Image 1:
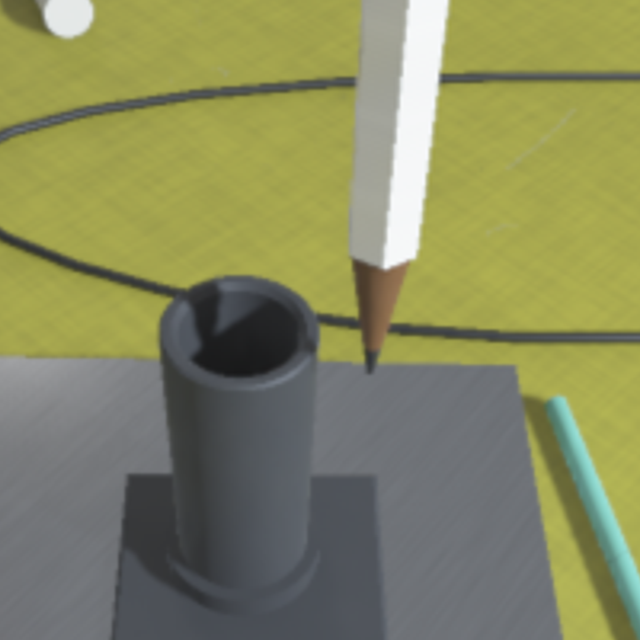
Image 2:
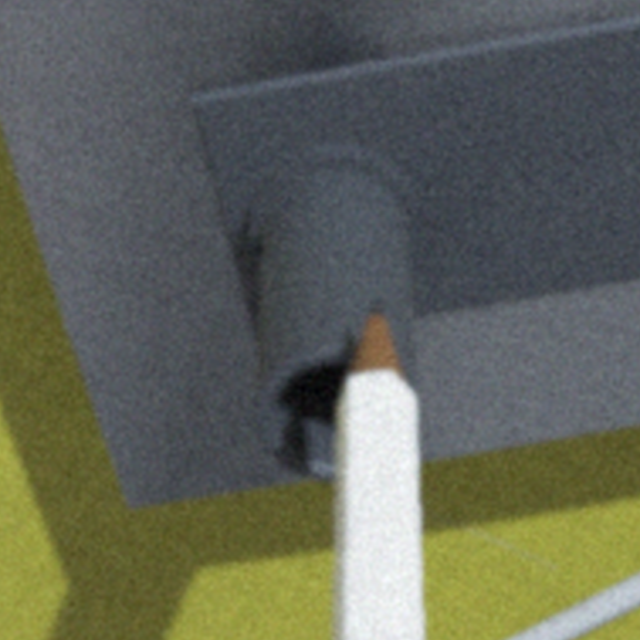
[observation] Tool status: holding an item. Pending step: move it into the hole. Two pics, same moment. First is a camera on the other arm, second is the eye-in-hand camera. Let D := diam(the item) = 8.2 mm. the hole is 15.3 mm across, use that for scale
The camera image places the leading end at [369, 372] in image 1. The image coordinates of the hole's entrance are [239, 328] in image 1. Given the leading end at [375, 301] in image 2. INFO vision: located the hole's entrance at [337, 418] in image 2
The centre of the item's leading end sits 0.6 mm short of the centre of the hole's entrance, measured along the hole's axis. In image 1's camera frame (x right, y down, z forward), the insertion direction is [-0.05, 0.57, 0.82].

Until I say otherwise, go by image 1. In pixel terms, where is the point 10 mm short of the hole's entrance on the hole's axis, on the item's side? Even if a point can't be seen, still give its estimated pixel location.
[238, 266]
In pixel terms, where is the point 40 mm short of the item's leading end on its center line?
[398, 64]
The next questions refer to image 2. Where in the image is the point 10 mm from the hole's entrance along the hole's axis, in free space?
[337, 469]
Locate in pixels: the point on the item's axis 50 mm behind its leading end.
[376, 597]
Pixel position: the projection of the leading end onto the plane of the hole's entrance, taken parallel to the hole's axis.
[375, 298]
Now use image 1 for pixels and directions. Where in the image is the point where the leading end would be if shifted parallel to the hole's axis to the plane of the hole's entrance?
[369, 376]
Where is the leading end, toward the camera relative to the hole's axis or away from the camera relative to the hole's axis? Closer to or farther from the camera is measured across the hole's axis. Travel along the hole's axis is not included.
toward
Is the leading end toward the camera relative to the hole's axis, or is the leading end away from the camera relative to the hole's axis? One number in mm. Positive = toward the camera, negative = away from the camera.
7
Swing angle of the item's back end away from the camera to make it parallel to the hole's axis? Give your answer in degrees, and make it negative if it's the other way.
-1.5
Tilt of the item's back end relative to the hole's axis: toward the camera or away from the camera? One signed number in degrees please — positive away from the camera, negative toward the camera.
1.5
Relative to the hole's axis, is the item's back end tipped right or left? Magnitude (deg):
left, 1.0 degrees
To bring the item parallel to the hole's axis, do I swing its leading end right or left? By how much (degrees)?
left, 1.0 degrees
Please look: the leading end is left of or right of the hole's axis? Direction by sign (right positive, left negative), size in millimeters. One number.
16
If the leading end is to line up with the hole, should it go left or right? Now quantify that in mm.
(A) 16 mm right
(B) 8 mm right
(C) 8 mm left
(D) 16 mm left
D
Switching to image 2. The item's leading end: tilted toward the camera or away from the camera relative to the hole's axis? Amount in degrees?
toward, 1.2 degrees
